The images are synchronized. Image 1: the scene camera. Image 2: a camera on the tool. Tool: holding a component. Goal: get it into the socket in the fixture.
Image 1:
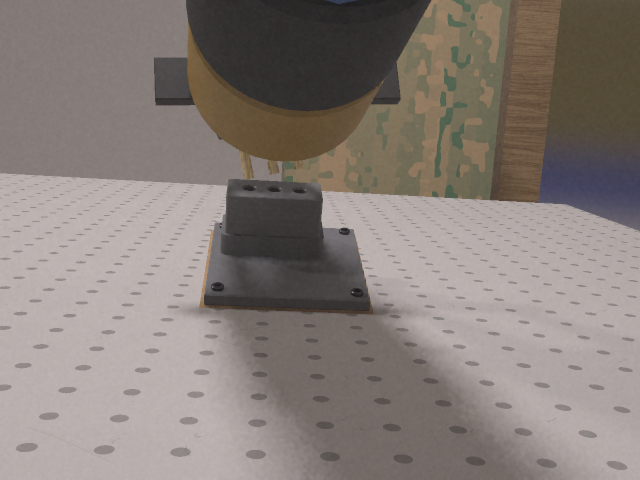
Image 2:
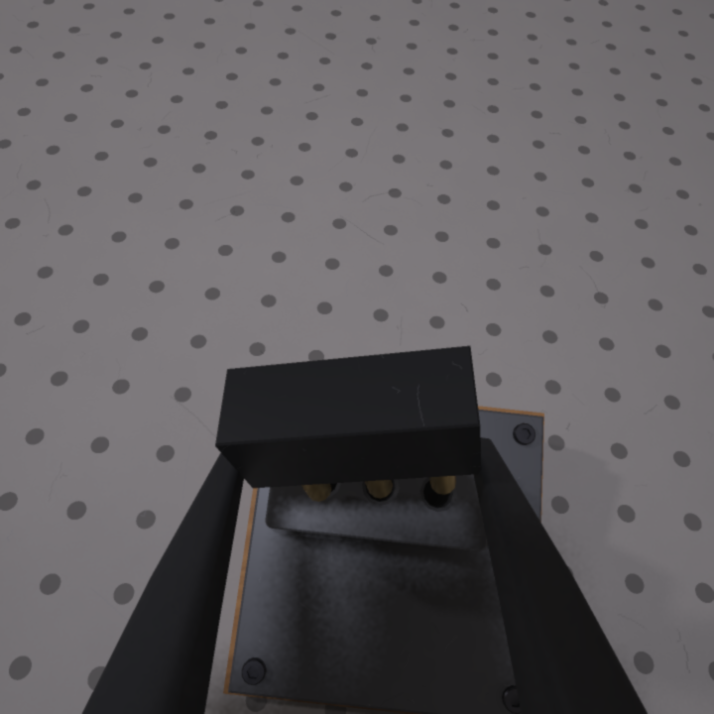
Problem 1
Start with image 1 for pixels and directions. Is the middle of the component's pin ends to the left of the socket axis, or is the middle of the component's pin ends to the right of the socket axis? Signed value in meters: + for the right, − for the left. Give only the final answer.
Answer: -0.001
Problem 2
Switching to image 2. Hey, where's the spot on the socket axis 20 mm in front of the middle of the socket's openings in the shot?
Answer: [388, 483]
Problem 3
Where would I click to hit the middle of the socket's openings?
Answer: [380, 486]
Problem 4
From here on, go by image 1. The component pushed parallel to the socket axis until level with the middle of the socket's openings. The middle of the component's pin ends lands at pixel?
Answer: [273, 189]
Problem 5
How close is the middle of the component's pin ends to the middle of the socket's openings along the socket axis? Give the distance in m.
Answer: 0.008 m
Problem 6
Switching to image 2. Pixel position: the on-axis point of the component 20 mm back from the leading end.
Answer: [362, 441]
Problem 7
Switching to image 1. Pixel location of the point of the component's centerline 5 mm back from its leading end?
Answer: [272, 163]
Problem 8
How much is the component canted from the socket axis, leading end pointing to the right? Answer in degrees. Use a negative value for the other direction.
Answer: 14.5
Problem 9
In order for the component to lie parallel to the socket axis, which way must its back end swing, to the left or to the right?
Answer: right
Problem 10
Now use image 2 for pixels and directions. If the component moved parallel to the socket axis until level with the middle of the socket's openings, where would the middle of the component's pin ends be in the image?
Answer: [377, 487]
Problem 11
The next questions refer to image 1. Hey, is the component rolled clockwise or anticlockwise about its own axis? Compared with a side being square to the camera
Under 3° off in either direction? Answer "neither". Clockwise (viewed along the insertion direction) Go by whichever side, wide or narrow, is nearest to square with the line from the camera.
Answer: anticlockwise
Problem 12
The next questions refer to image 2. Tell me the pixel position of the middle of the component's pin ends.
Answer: [380, 486]
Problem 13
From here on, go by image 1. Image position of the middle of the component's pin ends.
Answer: [274, 173]
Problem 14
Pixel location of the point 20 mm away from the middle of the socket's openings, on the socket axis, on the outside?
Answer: [277, 149]
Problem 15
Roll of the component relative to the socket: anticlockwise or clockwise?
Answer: anticlockwise
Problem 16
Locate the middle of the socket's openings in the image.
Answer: [274, 189]
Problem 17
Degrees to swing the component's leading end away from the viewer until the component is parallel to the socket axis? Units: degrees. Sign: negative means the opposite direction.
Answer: 18.3
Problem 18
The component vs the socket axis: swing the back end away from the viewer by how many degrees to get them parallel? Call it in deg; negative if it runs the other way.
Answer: -18.3
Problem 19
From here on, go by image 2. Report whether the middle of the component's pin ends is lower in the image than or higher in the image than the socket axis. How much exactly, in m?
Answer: 0.000 m
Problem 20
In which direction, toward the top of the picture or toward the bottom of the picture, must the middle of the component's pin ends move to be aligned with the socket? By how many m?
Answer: 0.000 m
